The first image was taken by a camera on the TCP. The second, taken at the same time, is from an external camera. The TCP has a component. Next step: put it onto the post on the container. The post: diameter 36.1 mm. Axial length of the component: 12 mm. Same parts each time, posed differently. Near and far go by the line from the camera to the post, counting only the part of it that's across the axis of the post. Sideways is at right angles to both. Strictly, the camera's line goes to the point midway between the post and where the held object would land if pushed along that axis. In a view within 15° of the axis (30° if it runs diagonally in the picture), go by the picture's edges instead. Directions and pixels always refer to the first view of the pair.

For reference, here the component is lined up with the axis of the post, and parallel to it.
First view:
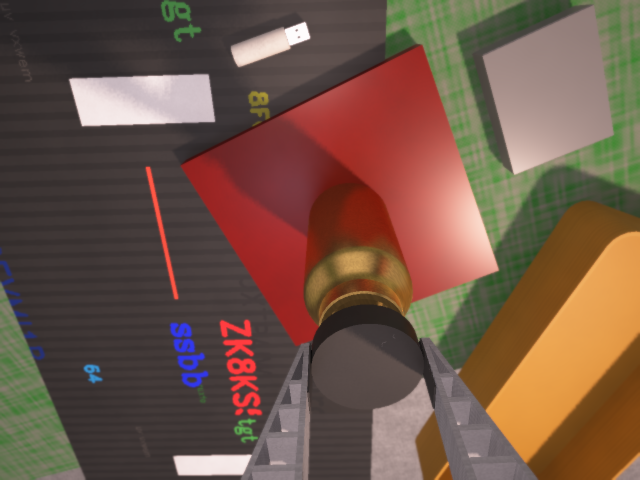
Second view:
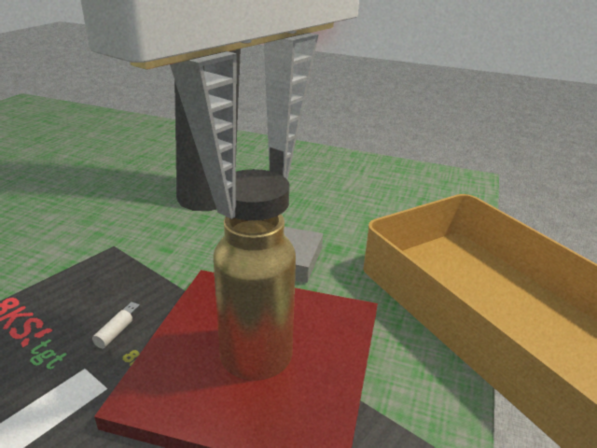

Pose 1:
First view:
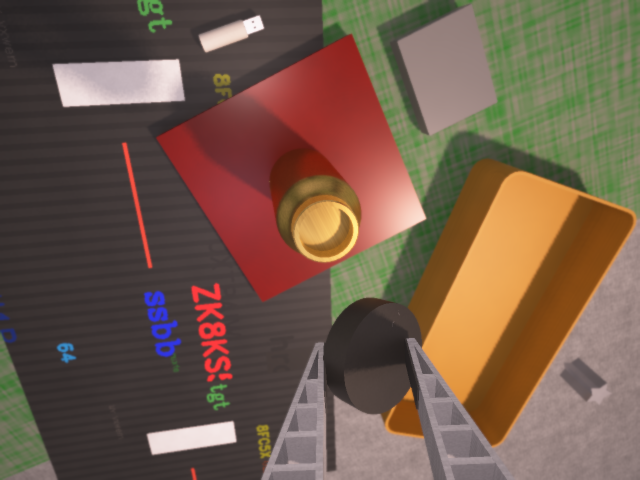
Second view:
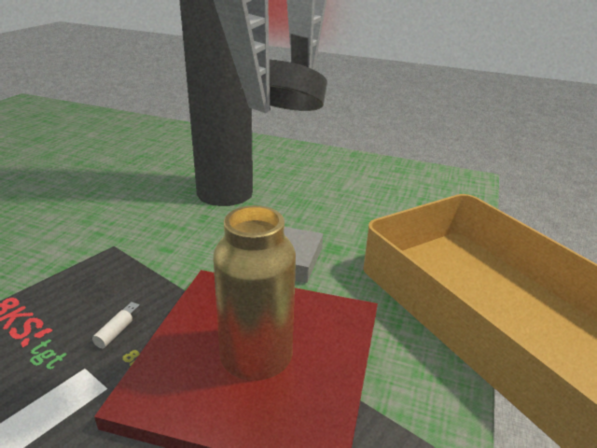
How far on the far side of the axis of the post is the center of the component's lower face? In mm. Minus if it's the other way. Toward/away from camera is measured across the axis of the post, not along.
18.6
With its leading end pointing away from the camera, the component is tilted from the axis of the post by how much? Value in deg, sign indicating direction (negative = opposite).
2.0
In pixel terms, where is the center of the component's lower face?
x=363, y=349
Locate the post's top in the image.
x=326, y=232
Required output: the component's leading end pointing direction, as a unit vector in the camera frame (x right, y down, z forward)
[-0.62, -0.07, 0.78]
